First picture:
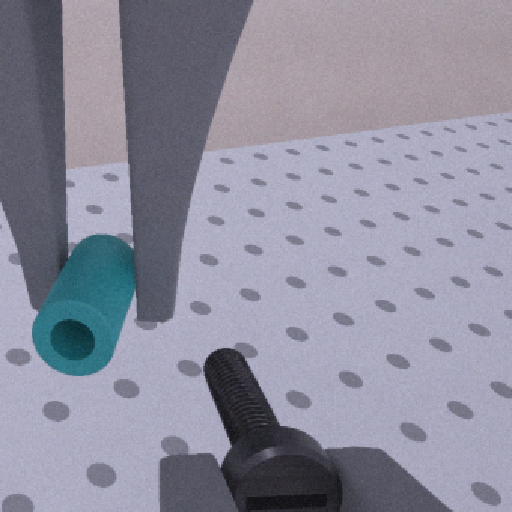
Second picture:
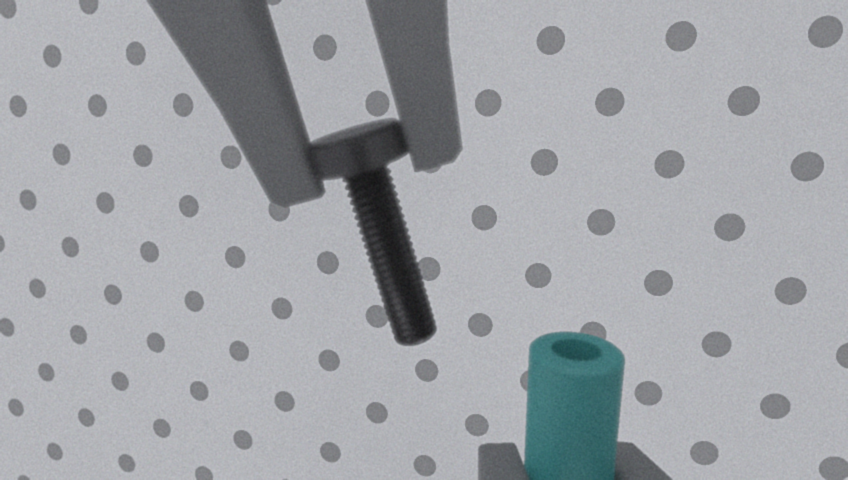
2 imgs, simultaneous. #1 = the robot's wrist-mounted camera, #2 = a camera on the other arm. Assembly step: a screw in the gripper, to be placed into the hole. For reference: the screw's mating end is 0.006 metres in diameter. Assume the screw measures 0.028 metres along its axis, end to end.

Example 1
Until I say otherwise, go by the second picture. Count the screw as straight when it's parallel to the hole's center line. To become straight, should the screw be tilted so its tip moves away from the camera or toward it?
It should be tilted so its tip moves toward the camera.
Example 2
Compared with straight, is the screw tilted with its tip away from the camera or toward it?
It's tilted with its tip away from the camera.
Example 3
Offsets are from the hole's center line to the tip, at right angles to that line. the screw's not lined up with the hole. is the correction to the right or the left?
to the right
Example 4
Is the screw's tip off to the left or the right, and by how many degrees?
The right, 13°
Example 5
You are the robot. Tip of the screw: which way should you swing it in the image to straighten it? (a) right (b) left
b
